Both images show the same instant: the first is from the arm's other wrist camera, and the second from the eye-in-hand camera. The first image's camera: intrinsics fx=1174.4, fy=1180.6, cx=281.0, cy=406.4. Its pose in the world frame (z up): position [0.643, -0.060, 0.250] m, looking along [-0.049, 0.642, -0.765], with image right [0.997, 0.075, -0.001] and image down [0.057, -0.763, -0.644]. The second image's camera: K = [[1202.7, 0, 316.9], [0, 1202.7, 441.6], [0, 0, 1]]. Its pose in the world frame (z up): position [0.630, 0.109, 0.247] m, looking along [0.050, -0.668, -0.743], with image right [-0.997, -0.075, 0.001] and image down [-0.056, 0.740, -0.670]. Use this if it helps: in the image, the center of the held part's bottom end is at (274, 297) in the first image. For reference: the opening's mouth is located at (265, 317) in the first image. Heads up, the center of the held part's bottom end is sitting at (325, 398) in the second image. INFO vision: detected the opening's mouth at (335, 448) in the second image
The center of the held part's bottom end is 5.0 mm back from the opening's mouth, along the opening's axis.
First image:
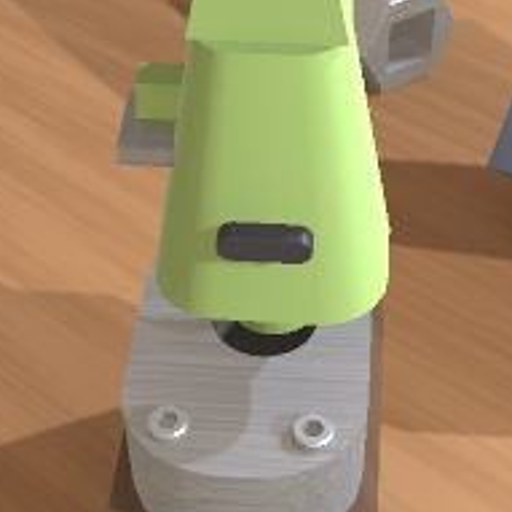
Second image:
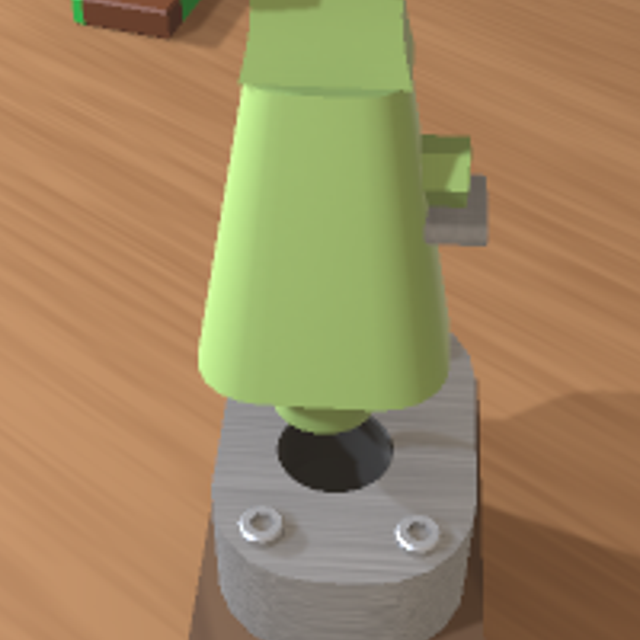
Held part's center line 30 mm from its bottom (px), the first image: (271, 61)
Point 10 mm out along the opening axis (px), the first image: (264, 249)
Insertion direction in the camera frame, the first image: [0.00, 0.64, 0.77]
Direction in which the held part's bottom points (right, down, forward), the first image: [0.00, 0.59, 0.81]
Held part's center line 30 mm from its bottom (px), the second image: (327, 120)
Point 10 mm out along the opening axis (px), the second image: (336, 377)
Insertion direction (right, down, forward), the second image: [0.00, 0.67, 0.74]
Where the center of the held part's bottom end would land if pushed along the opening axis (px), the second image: (324, 433)
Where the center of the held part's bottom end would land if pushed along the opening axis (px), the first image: (274, 330)
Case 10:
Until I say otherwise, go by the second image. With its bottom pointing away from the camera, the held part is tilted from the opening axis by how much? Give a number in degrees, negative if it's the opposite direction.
-4.1
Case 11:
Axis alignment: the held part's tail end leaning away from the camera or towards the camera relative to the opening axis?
Away
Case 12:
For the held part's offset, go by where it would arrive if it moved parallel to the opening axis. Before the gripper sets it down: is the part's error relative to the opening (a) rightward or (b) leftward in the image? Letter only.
b
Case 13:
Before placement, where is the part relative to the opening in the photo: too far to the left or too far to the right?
It's too far to the left.
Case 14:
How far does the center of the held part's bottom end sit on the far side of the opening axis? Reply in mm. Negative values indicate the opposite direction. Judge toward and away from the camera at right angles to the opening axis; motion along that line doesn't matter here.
2.0
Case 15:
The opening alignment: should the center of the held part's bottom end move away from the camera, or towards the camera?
Towards
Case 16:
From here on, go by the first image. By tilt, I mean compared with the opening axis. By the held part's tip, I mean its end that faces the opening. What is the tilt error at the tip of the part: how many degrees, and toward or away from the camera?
4.1° away from the camera
